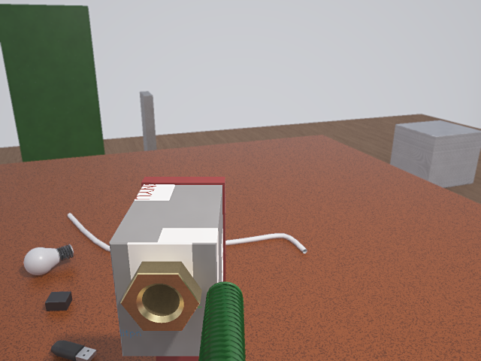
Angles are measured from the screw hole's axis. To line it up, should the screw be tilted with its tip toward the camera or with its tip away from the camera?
Tilt it 2.9° with its tip toward the camera.

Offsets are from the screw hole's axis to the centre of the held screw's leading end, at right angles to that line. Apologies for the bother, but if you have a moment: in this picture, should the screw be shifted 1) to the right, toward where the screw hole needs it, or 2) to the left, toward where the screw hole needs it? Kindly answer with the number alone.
2

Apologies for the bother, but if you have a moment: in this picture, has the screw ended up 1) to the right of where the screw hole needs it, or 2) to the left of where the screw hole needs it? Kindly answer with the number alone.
1

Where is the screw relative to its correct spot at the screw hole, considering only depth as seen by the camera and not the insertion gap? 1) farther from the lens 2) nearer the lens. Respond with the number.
2

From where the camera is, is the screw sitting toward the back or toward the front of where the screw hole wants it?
front

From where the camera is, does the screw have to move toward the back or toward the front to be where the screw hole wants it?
back
